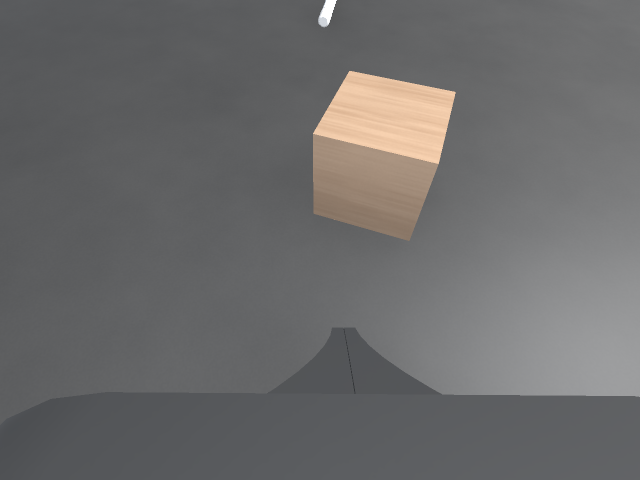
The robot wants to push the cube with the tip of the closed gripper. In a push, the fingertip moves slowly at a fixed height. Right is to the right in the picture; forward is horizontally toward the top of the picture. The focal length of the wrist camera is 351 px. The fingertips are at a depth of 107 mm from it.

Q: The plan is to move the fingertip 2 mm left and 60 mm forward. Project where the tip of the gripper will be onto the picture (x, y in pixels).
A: (331, 195)

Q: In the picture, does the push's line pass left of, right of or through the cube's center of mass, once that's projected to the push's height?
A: Left of it

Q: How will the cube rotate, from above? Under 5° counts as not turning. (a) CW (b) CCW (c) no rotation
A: a

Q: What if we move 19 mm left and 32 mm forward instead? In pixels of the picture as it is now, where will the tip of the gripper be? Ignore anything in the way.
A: (287, 251)

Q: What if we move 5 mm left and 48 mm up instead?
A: (332, 255)
